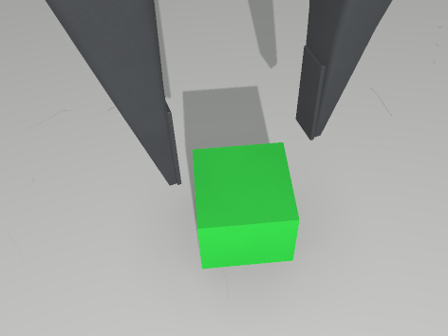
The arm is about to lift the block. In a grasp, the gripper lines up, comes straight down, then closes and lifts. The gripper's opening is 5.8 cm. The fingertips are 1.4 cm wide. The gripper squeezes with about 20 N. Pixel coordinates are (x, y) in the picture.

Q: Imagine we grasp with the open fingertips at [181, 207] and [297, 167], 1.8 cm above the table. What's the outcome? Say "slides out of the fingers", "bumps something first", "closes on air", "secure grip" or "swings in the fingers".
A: secure grip
